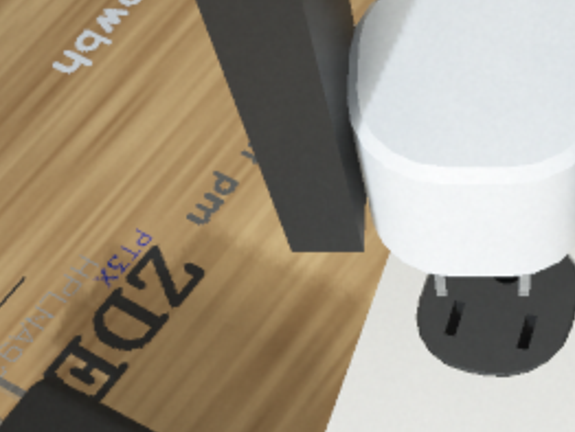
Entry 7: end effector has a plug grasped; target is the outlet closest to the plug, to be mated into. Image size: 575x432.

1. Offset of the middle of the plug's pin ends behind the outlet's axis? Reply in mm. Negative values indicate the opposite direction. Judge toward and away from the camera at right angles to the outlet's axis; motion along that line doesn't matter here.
+0.2
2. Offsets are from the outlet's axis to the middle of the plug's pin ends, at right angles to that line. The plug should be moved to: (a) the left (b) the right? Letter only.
b
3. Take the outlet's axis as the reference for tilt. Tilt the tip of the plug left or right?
Right
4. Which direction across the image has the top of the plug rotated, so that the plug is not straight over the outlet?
Right
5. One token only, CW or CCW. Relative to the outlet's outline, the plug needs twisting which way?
CW
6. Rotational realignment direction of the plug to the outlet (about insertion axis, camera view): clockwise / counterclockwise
clockwise
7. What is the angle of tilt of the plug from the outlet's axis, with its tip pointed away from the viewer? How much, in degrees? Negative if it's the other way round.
+5.4
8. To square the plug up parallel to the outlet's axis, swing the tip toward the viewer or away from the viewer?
Toward
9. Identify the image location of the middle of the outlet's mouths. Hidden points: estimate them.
(498, 299)
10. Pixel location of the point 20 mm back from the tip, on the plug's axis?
(481, 170)
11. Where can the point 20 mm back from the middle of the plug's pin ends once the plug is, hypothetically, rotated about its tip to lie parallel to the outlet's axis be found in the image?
(468, 160)
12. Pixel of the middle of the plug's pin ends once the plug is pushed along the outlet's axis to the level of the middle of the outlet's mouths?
(491, 299)
